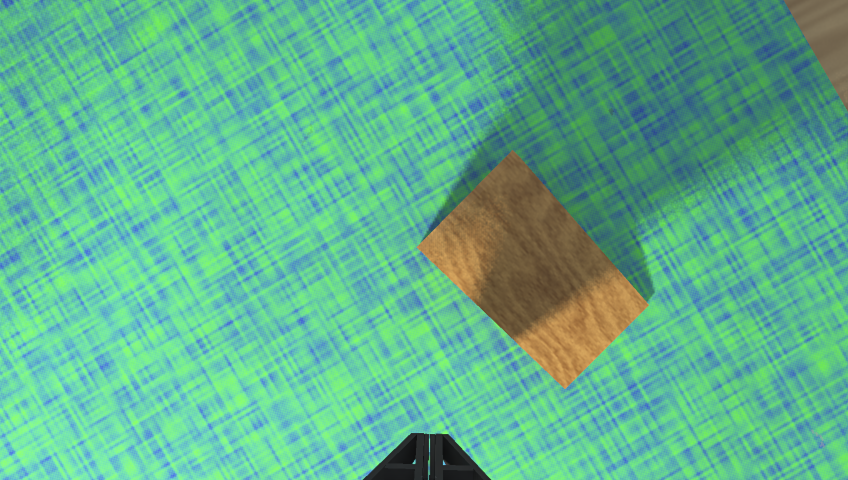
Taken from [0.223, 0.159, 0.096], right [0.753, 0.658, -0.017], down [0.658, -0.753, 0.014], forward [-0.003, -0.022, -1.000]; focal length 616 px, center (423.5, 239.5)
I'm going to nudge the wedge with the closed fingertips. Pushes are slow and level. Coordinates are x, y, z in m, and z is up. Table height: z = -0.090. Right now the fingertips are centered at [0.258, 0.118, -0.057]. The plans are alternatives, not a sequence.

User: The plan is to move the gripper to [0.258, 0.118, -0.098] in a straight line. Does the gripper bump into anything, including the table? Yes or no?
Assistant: Yes

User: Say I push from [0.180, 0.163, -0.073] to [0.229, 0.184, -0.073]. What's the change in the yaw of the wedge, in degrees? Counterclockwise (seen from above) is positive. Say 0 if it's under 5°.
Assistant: -24

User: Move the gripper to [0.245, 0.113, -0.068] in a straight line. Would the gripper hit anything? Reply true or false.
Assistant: false

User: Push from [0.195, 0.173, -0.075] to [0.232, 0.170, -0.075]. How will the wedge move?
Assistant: It slides along with almost no turn.

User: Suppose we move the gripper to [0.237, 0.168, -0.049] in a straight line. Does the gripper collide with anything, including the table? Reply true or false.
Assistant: false

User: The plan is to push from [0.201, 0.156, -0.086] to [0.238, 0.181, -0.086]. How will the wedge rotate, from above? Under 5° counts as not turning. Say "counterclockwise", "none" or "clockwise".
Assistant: clockwise

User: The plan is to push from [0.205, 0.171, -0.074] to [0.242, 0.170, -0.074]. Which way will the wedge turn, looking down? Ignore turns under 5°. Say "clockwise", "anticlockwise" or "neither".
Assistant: neither

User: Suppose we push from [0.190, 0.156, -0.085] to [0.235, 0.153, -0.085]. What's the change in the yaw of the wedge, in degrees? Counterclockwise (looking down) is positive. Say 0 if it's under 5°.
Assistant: 42

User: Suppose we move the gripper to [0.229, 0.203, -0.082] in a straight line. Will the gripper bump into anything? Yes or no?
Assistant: Yes

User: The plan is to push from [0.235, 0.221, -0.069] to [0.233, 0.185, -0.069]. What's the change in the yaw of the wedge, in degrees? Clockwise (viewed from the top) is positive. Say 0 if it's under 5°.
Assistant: -14
